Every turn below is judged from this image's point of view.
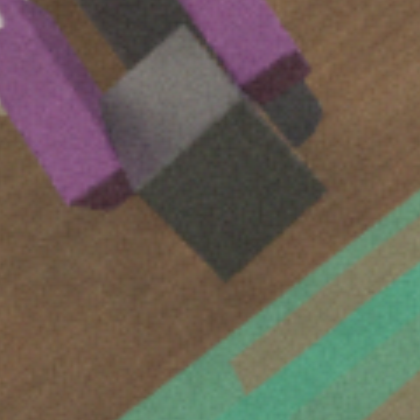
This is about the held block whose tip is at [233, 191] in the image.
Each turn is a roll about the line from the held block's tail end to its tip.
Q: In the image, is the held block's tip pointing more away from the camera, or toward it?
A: Toward
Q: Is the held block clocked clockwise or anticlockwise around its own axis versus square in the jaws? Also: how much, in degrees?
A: Anticlockwise, 6 degrees
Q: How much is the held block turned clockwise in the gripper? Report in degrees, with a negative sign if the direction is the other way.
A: -6
